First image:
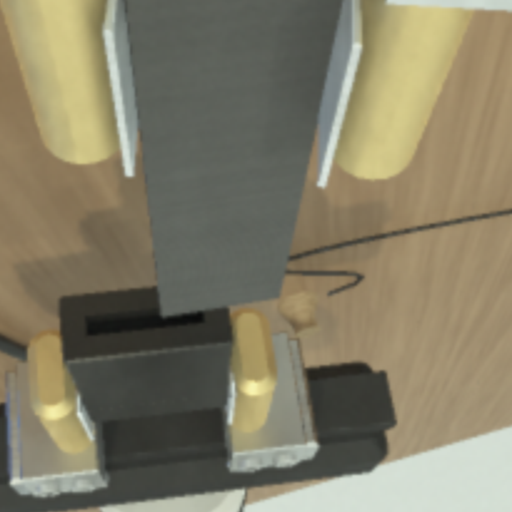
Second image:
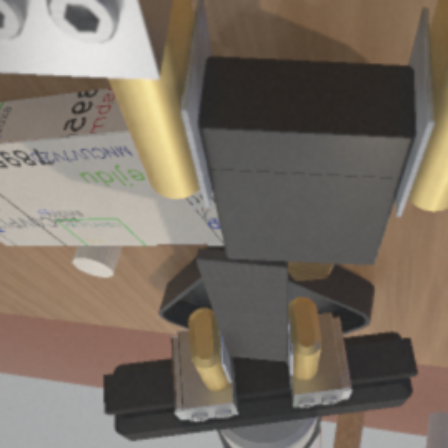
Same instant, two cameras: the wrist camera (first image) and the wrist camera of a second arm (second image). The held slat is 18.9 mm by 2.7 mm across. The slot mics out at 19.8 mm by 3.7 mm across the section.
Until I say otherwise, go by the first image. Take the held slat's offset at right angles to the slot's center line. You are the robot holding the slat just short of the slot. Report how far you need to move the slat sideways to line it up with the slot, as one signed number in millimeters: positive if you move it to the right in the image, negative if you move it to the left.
-12.2 mm
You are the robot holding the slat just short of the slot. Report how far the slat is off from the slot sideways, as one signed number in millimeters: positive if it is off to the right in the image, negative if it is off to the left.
+12.2 mm
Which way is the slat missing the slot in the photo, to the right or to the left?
It's missing it to the right.
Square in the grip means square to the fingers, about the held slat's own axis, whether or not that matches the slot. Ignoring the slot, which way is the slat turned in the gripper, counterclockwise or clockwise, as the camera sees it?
It's turned counterclockwise in the gripper.
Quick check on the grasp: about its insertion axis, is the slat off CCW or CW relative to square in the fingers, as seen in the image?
CCW
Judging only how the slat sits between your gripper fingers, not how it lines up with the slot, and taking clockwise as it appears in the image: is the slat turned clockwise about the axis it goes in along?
No
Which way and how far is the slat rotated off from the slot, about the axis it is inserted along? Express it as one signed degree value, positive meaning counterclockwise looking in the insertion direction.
+3°
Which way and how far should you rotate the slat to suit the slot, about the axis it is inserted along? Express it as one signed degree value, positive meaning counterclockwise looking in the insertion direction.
-3°
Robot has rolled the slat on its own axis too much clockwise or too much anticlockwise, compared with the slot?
anticlockwise
